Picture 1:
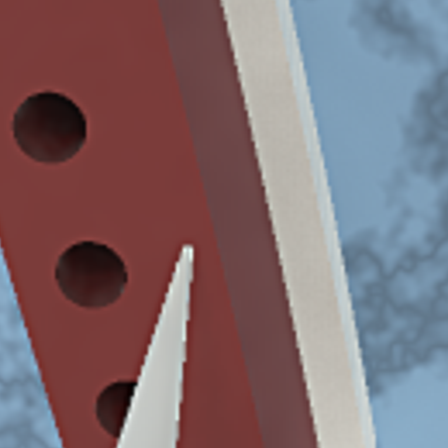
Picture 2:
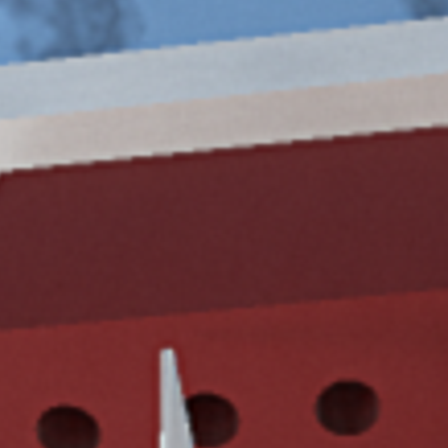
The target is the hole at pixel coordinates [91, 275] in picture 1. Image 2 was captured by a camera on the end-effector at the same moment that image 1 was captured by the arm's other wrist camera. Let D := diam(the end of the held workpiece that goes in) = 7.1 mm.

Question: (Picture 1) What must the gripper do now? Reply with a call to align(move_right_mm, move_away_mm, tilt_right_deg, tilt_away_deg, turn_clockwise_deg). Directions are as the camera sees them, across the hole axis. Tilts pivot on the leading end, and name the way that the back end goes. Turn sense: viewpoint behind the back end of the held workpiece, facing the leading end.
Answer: align(-11.1, 11.0, -3, -7, 0)
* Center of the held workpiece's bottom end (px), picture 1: (187, 251)
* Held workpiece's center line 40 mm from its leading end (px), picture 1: (150, 429)
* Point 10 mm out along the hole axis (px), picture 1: (78, 303)
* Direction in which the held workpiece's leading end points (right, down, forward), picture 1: [0.13, -0.63, 0.76]
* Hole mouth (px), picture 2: (207, 421)
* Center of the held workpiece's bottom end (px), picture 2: (168, 353)
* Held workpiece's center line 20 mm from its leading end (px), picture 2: (175, 428)
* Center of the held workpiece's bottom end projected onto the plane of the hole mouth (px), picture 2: (171, 334)
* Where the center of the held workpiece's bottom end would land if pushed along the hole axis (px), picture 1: (192, 236)
